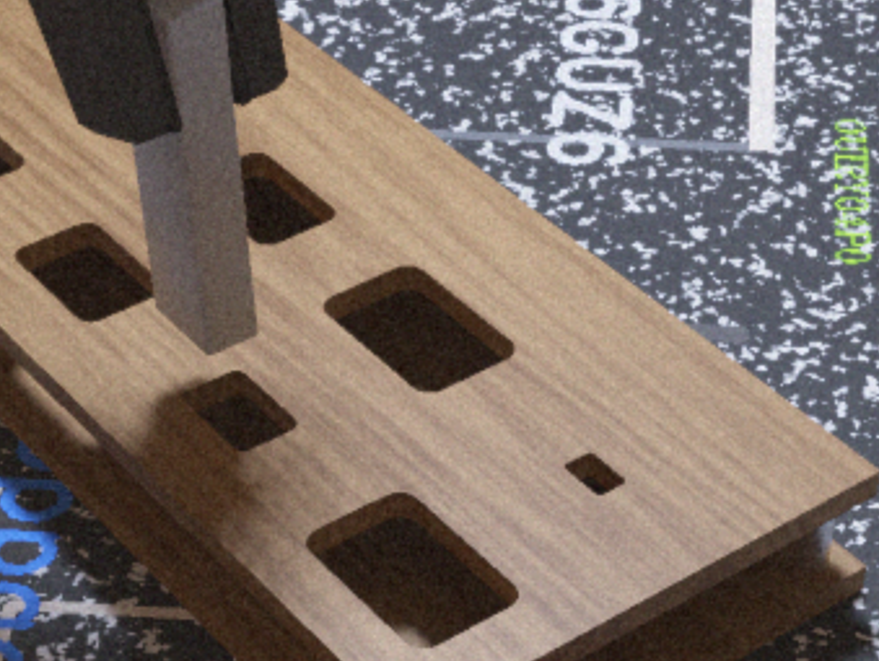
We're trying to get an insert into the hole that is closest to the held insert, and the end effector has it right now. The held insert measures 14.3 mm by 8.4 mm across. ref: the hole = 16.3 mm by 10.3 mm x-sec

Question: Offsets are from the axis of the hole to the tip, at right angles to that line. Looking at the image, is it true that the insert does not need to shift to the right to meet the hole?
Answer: No
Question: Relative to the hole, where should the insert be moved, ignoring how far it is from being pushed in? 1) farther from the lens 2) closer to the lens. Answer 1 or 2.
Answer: 2
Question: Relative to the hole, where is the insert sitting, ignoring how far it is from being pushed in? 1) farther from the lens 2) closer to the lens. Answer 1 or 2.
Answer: 1
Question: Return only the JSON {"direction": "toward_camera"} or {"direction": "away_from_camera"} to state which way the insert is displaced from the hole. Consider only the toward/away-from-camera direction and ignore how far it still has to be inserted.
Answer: {"direction": "away_from_camera"}
